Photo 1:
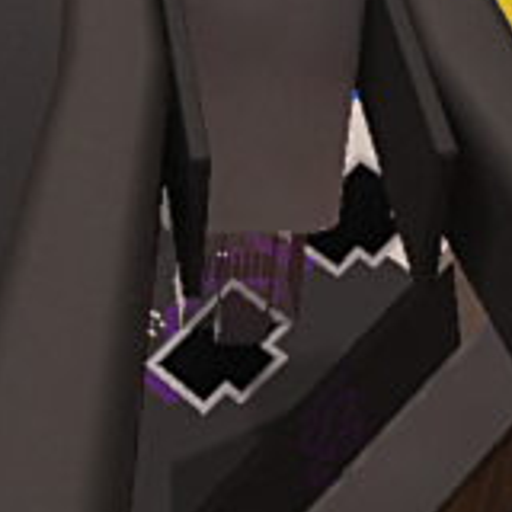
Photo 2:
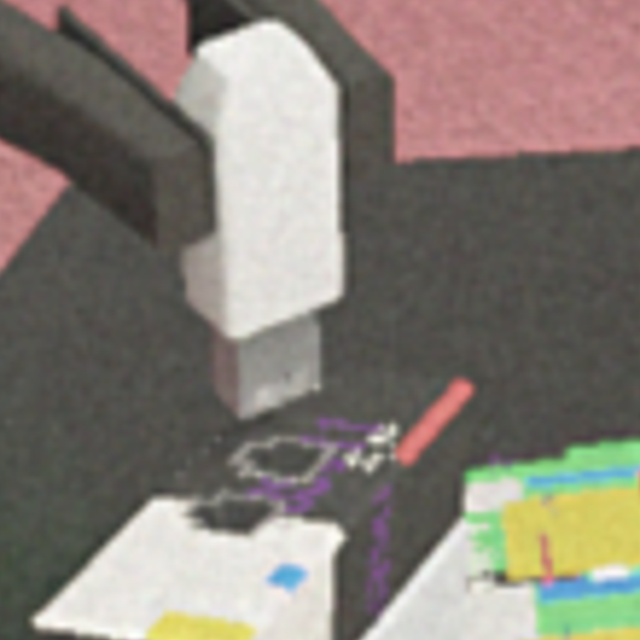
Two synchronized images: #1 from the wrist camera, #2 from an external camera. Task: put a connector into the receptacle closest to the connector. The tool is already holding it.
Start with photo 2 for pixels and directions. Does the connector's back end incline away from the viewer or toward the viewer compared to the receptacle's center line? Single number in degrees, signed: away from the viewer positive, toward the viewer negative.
-18.1
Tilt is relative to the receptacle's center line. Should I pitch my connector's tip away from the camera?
No.
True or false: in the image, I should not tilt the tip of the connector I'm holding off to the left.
False
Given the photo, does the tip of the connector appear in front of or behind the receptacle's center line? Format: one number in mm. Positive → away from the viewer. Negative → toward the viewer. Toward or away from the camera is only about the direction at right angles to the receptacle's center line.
-0.5
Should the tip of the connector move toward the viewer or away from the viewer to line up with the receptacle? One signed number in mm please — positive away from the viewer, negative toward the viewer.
+0.5
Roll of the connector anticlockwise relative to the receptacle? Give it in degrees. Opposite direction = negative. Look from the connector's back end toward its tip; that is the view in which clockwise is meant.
-38.9
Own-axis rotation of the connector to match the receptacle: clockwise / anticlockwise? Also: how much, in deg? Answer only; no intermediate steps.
Anticlockwise, 38.9°
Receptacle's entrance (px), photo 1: [219, 344]
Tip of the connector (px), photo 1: [235, 305]
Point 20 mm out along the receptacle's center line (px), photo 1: [189, 243]
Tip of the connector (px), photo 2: [267, 390]
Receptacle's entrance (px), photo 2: [289, 459]
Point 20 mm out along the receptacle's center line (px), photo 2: [295, 312]
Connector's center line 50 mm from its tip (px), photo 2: [253, 65]
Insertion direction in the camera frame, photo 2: [-0.09, 0.92, 0.37]
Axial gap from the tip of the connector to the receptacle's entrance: 9.5 mm
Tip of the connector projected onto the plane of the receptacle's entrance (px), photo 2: [264, 460]
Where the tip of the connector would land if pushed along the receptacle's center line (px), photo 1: [247, 350]
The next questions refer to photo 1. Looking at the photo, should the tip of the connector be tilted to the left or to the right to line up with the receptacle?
To the right.
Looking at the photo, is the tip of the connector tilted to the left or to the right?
To the left.
